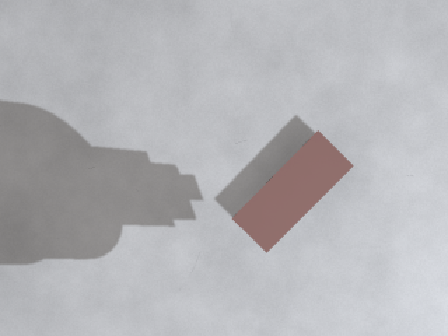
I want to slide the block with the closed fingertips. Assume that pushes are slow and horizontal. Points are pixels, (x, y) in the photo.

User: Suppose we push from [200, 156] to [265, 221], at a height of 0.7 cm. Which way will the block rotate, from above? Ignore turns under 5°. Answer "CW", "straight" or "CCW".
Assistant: CCW
